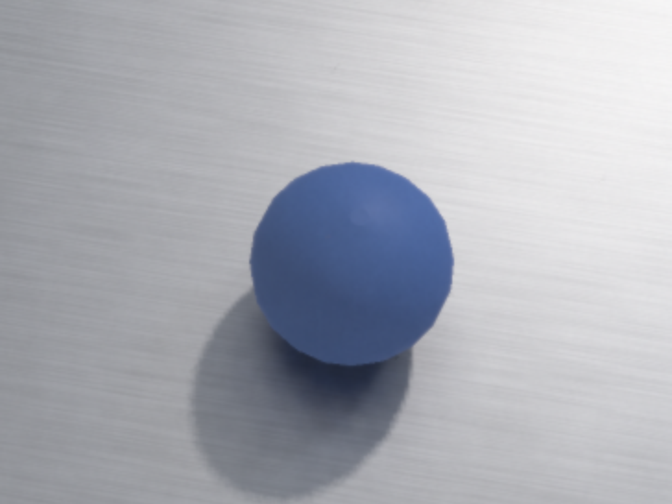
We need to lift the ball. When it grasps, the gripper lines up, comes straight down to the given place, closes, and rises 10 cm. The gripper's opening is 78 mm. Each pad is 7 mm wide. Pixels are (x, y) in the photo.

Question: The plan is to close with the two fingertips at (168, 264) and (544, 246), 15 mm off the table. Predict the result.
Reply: It's held firmly, and lifts cleanly.
